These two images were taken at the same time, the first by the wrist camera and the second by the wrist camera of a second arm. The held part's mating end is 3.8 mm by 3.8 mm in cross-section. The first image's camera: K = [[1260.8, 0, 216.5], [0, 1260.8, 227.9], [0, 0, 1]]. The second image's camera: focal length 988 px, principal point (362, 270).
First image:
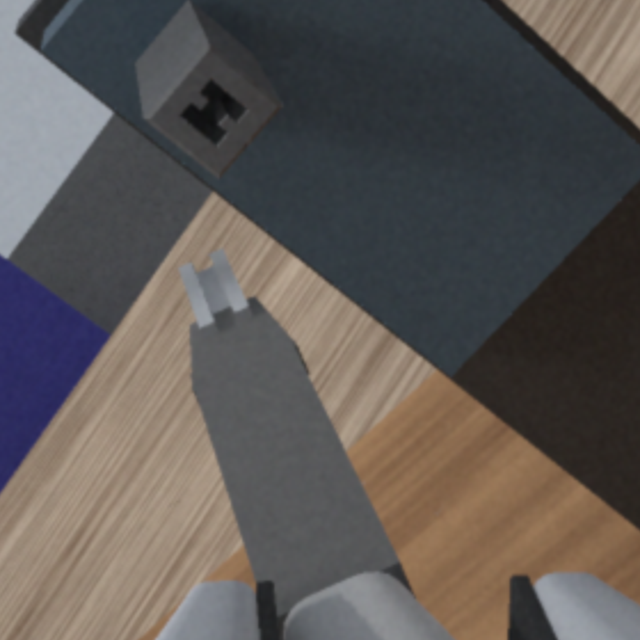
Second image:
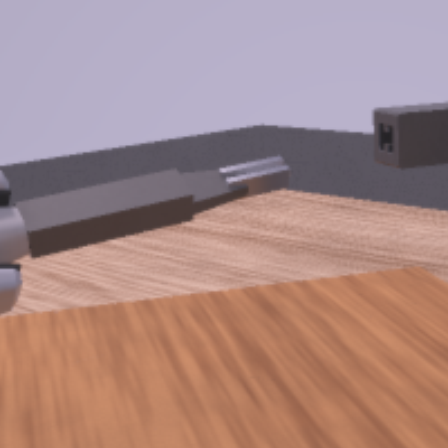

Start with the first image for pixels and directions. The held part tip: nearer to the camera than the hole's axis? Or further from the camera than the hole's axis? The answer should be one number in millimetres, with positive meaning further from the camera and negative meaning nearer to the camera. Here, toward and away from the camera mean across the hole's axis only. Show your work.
The first image: leading end at (208, 276), hole at (214, 112)
The second image: leading end at (284, 171), hole at (385, 138)
Let g be the gap along the axis, d the offset away from the first image's camera, and s the offset to the right in the first image
s ≈ -4.2 mm
In the first image it looks 11.8 mm out along the axis: 0.26 g + 0.96 d + 0.07 s = 11.8
In the second image it looks 16.5 mm out along the axis: 0.87 g + 0.33 d - 0.36 s = 16.5
Solving: g = 13.9 mm, d = 8.8 mm
Final answer: 8.8
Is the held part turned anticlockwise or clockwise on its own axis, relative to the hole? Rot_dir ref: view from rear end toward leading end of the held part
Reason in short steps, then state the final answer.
Across its leading end, its midline runs from (186, 286) to (230, 266)
Matched to the hole, that would run from (193, 294) to (224, 259)
So it's rolled about 27° clockwise
Final answer: Clockwise
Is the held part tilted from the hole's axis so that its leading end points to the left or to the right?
Left
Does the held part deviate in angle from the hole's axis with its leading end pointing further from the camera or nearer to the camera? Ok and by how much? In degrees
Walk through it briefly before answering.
If it were straight, the held part would be seen about 22° from end-on
It's seen about 27° from end-on
Its rear end leans 27 - 22 = 5° further from the camera, so its leading end points nearer to the camera
Final answer: Nearer, 5°
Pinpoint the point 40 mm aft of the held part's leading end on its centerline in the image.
(346, 615)
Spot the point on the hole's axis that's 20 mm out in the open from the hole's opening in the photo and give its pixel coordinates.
(239, 180)
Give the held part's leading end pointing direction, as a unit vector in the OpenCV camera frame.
[-0.17, -0.38, 0.91]
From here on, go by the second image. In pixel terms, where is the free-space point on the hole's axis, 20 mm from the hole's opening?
(267, 150)
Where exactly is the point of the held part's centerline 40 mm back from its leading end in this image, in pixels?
(29, 229)
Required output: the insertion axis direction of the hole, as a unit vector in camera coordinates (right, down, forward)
[0.88, -0.15, 0.45]
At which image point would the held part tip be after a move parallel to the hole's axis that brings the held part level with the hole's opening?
(361, 163)
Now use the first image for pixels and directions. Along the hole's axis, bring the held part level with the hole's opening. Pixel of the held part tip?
(195, 219)
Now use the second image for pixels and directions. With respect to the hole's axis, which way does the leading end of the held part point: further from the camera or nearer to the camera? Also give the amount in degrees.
Nearer, 1°
